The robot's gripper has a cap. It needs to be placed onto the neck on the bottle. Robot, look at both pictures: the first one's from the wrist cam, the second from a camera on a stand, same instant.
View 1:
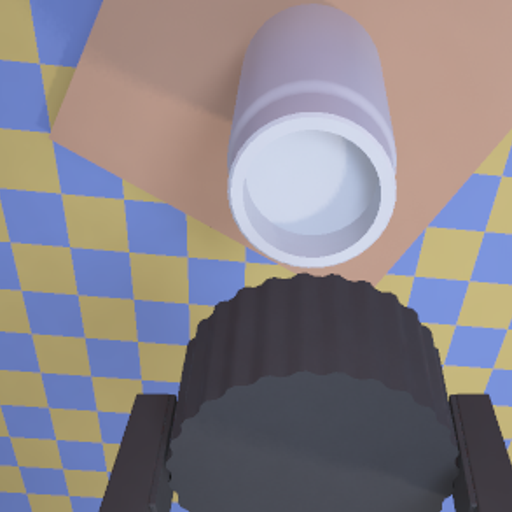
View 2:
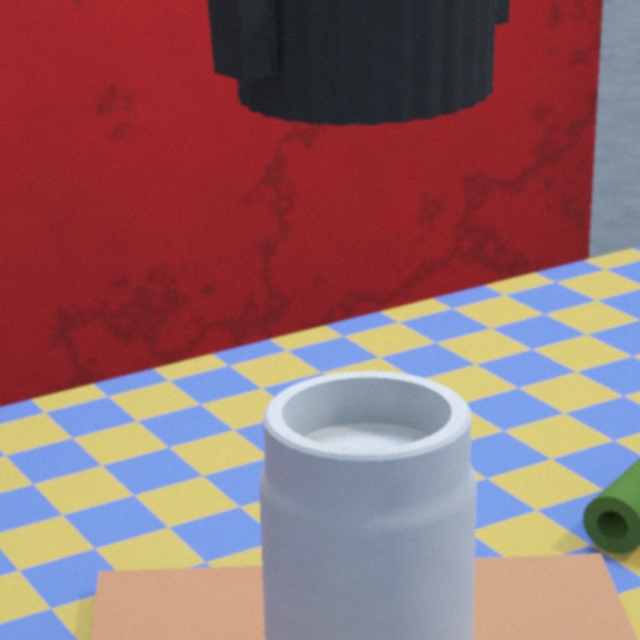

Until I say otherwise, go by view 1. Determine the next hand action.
It's lined up and straight, so push it straight on.

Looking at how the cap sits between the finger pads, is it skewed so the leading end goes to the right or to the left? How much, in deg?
0°
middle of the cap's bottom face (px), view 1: [312, 380]
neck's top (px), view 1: [311, 198]
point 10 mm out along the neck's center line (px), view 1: [311, 215]
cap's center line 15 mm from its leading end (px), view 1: [312, 430]
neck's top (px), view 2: [366, 411]
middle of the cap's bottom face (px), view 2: [363, 91]
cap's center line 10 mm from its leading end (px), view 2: [363, 46]
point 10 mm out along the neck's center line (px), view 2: [365, 373]
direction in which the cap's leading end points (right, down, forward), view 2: [0.07, 0.90, 0.43]
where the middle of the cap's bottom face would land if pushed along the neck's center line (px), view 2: [366, 411]
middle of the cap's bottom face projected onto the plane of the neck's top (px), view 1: [311, 198]
